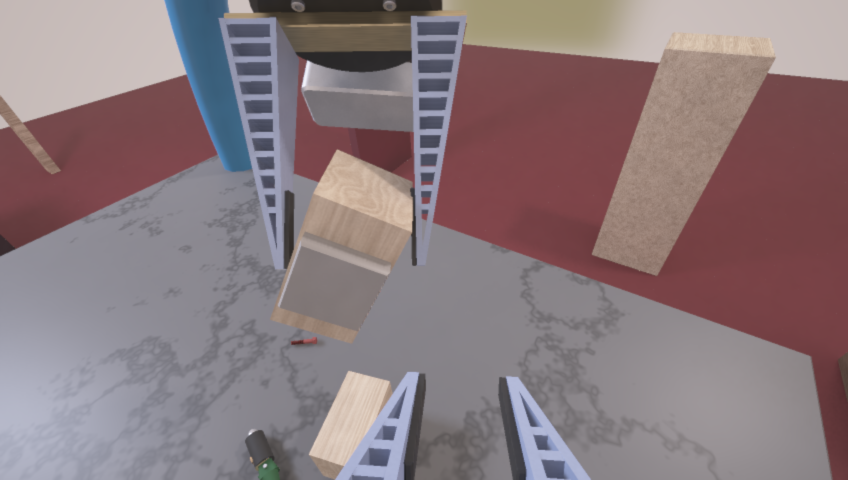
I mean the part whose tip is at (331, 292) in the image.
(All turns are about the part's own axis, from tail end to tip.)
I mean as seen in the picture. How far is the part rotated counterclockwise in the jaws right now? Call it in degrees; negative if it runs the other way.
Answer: -26
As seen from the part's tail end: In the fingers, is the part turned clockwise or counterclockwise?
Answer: Counterclockwise
